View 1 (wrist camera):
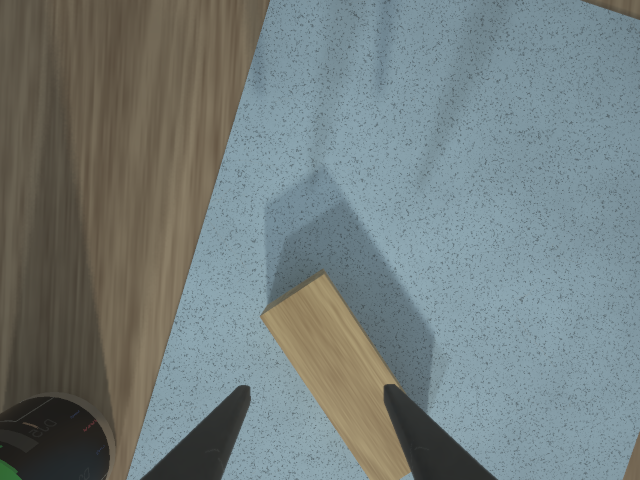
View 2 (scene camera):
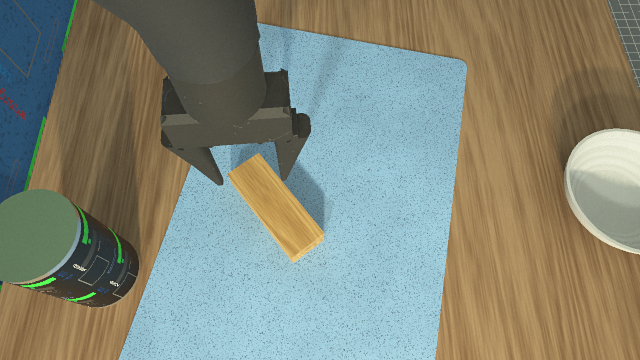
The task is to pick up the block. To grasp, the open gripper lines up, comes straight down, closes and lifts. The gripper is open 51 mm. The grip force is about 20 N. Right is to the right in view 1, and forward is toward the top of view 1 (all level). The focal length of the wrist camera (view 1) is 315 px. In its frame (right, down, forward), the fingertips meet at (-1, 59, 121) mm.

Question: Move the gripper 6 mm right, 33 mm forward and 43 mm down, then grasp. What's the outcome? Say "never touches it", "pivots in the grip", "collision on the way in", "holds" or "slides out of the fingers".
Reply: slides out of the fingers

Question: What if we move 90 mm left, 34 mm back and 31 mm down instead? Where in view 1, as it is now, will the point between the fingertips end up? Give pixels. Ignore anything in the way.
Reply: (130, 429)

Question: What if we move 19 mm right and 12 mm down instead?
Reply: (361, 378)
